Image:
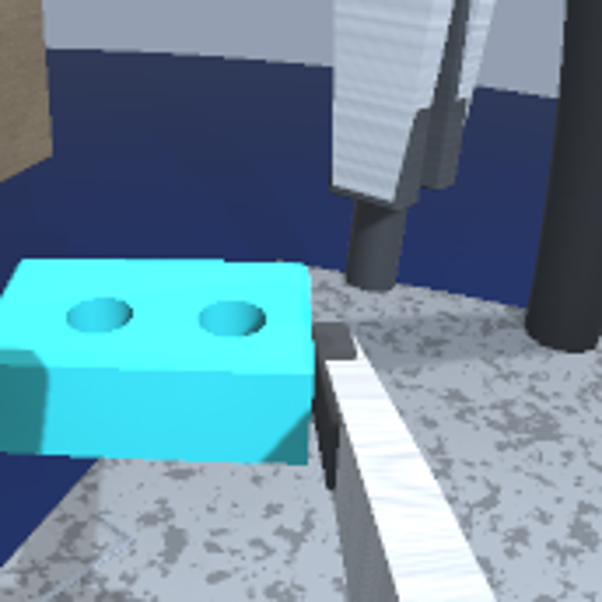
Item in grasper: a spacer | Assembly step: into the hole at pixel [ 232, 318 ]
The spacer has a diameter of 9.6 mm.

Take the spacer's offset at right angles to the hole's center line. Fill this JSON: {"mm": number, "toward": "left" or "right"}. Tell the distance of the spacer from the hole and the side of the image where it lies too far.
{"mm": 25, "toward": "right"}
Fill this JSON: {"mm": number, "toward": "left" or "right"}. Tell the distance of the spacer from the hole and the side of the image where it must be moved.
{"mm": 25, "toward": "left"}
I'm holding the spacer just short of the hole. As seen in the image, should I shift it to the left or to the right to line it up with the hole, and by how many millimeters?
To the left, 25 mm
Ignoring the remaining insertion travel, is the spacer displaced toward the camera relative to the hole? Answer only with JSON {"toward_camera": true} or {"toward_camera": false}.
{"toward_camera": false}
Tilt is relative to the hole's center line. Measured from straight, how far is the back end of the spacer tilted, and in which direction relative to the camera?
7°, away from the camera
